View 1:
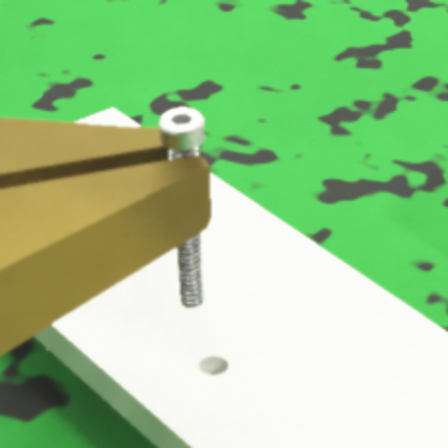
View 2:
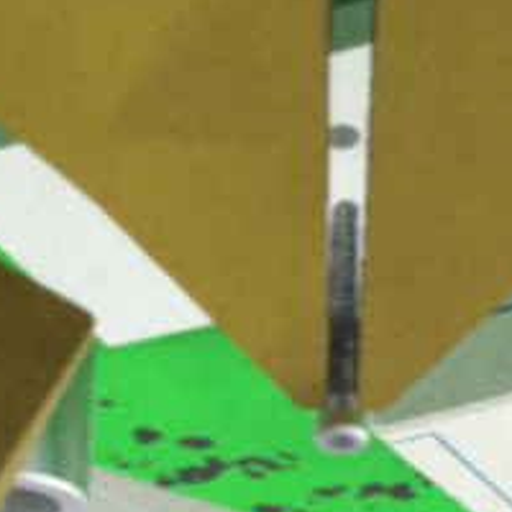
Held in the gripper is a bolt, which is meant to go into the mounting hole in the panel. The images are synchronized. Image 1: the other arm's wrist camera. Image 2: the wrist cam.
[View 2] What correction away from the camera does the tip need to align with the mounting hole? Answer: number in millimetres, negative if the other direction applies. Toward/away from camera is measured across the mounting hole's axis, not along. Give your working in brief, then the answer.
View 2: tip at (346, 209), mounting hole at (341, 137)
View 1: tip at (192, 301), mounting hole at (213, 365)
Let g be the gap along the axis, d the offset away from view 2's camera, and s the offset to the right in view 2
s ≈ 0.3 mm
In view 2 it looks 6.3 mm out along the axis: 0.79 g + 0.62 d = 6.3
In view 1 it looks -2.4 mm across the axis (right is positive): 0.94 d - 0.33 s = -2.4
Solving: g = 9.9 mm, d = -2.4 mm
Answer: 2.4
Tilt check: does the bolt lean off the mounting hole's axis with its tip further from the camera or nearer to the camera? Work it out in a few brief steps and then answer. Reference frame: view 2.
If it were straight, the bolt would be seen about 55° from end-on
It's seen about 52° from end-on
Its back end leans 55 - 52 = 3° nearer to the camera, so its tip points further from the camera
Answer: further
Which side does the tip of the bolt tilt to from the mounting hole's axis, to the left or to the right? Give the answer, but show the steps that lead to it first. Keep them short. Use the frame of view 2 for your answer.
Tip at (346, 209)
20 mm back along its center line: (342, 398)
If it were straight, that would be at (352, 403)
The difference has a component of 10.3 px to the left
At about 11.55 px/mm, that's 10.3 / 11.55 = 0.9 mm
Its back end leans asin(0.9 / 20) = 3° that way, so its tip points to the right
Answer: right
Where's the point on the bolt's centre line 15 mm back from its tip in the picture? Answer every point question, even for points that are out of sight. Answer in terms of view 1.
(185, 194)
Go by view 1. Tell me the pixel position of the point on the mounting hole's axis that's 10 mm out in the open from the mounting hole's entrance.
(213, 298)
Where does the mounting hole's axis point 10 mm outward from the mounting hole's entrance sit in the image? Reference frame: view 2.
(343, 225)
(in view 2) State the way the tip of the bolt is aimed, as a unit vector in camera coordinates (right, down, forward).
[0.02, -0.92, 0.39]
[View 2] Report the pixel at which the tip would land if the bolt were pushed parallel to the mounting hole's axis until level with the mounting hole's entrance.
(344, 120)
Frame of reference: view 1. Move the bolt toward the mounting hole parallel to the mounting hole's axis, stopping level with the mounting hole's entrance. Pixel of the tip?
(193, 368)
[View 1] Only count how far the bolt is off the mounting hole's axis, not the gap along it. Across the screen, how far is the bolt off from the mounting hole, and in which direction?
2.4 mm to the left
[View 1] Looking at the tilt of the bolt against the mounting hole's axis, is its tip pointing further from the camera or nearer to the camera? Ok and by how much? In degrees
3 degrees further
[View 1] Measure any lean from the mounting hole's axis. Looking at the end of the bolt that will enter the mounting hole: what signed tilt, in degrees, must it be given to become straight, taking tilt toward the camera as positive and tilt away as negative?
3°
